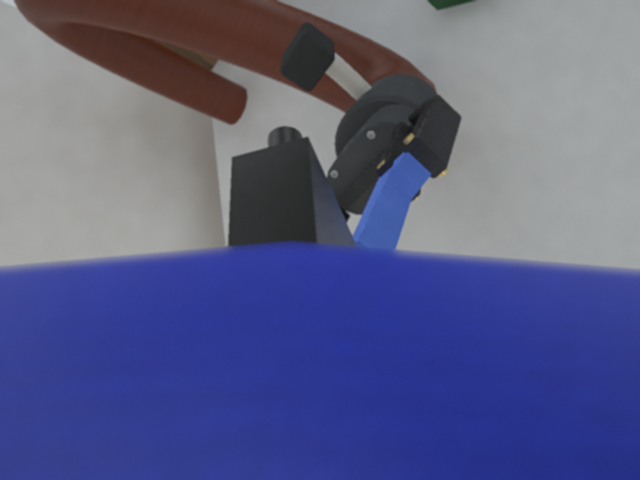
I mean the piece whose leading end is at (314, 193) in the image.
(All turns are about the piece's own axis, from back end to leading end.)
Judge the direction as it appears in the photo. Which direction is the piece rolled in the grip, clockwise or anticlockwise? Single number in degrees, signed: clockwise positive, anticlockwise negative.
-17
